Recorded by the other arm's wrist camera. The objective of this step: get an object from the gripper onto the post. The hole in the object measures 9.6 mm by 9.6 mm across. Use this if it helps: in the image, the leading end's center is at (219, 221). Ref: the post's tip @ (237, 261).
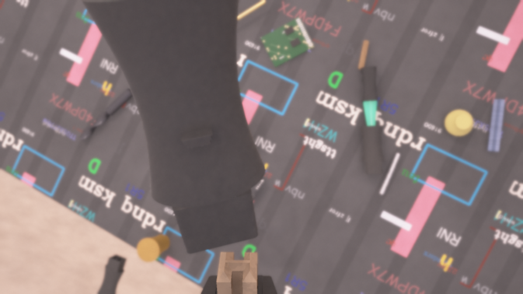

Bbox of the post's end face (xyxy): [224, 252, 250, 271]
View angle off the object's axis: 47°
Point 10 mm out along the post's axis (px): (236, 228)
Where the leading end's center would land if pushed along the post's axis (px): (222, 264)
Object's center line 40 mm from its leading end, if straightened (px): (204, 23)

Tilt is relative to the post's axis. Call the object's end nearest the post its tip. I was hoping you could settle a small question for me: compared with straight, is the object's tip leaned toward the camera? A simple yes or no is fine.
No

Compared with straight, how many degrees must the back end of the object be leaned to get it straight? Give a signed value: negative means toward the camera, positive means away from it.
+3°

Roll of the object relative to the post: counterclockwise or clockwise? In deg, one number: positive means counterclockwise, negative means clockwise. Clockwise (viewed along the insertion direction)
13

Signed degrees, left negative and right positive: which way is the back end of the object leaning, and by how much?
-7°

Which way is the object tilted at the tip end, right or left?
Right
